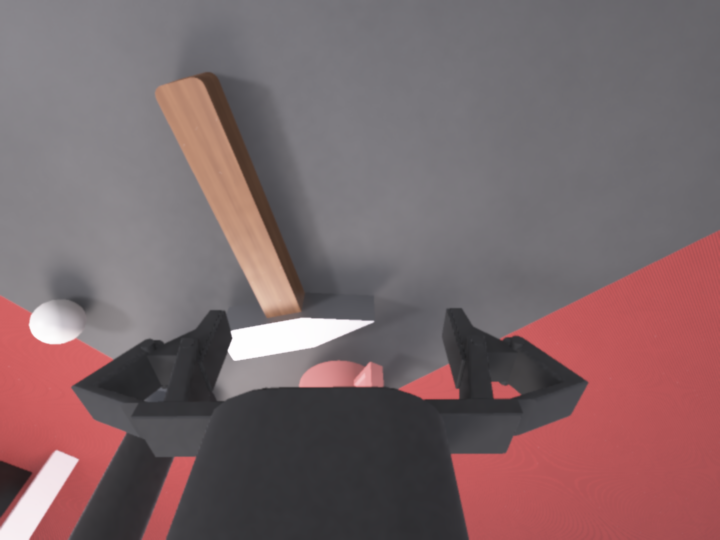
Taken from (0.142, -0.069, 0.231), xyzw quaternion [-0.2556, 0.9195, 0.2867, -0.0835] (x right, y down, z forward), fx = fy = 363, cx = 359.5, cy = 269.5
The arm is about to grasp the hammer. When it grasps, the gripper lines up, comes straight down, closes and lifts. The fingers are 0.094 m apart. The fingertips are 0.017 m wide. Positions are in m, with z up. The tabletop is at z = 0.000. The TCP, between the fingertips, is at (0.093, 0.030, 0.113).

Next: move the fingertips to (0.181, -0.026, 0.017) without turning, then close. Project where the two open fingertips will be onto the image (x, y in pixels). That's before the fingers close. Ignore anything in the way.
(154, 57) and (339, 55)

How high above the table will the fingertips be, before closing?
0.017 m

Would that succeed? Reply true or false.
false
